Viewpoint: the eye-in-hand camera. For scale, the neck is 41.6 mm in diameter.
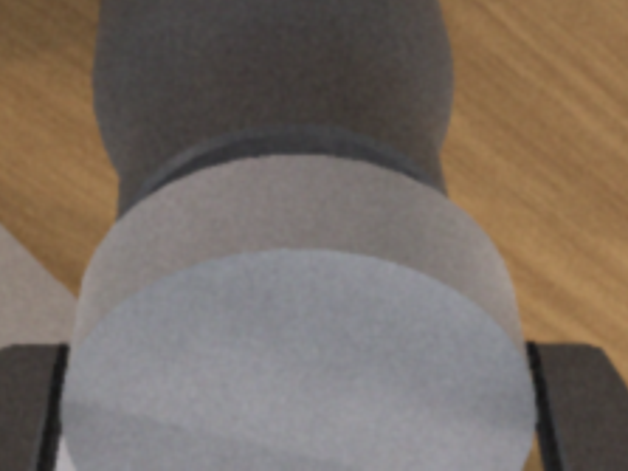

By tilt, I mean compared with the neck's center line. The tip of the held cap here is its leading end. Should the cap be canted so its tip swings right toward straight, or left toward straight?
Left

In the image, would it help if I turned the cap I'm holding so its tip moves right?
No

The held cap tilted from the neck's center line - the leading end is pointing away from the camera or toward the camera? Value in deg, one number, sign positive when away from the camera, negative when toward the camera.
1

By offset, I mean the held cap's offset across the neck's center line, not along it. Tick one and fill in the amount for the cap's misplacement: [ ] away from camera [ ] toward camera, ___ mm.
Toward camera, 4.9 mm

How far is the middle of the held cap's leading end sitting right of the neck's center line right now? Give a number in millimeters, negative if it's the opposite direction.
0.6

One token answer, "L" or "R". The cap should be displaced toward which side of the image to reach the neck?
L
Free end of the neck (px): (286, 261)
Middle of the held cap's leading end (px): (296, 322)
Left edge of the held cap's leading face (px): (80, 329)
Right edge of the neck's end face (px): (450, 249)
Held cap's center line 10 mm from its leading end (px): (297, 399)
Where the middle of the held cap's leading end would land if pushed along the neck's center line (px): (289, 231)
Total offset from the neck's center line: 5.0 mm
